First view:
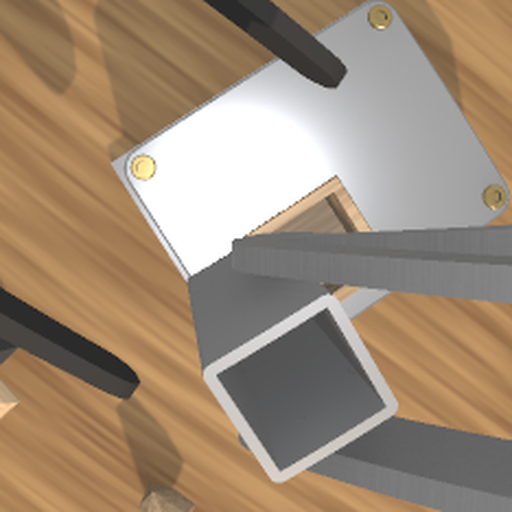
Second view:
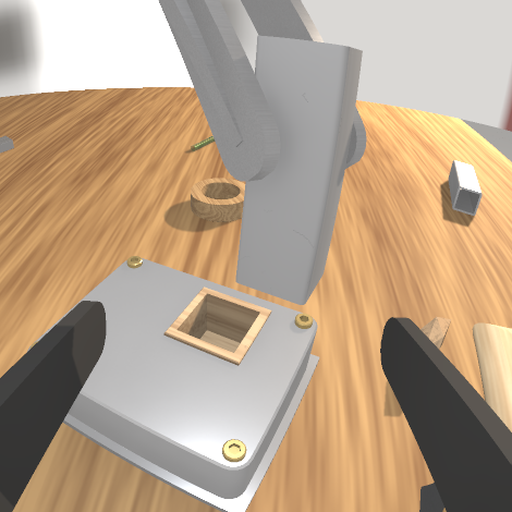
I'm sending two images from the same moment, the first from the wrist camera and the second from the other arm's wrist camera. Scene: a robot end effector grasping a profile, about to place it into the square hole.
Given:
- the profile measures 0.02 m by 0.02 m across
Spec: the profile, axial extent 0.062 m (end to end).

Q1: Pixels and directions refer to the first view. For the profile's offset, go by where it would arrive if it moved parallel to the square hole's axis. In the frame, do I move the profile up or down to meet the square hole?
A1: up

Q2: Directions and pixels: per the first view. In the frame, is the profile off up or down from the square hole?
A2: down

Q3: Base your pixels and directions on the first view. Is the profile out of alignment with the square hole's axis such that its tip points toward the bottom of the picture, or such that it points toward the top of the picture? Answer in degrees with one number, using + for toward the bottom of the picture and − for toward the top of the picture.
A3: -5

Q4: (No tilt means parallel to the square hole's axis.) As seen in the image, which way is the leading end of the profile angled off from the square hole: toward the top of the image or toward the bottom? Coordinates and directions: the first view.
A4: top

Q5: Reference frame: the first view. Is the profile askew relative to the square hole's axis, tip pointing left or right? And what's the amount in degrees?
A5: Left, 4°

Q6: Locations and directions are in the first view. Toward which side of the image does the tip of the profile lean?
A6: Left

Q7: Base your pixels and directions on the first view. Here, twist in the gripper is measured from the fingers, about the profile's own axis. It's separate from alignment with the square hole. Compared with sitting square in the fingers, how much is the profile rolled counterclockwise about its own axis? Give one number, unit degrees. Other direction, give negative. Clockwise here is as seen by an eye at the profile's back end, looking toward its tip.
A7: 29

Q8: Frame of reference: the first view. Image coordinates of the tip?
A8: [249, 294]

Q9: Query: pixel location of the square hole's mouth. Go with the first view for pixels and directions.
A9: [321, 250]

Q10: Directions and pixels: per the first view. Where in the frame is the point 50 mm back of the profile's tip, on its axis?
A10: [288, 365]

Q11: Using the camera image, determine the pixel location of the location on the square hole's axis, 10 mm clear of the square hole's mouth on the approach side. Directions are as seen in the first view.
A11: [327, 253]

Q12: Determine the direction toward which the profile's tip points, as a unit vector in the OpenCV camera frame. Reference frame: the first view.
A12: [-0.08, -0.04, 1.00]

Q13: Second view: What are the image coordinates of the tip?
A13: [281, 276]

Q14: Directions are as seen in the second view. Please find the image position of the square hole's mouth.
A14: [219, 321]

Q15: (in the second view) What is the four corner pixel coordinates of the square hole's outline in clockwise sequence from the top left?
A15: [207, 293], [260, 312], [234, 353], [176, 329]

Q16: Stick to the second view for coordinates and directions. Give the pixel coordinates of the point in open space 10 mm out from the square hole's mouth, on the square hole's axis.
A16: [220, 299]

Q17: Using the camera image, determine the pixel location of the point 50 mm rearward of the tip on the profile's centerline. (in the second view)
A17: [308, 92]

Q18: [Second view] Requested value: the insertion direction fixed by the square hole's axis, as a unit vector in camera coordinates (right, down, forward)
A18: [0.02, 0.79, 0.62]

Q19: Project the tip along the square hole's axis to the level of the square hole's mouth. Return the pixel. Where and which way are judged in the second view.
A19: [269, 350]

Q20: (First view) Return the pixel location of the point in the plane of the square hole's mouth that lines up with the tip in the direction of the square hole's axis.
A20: [242, 280]
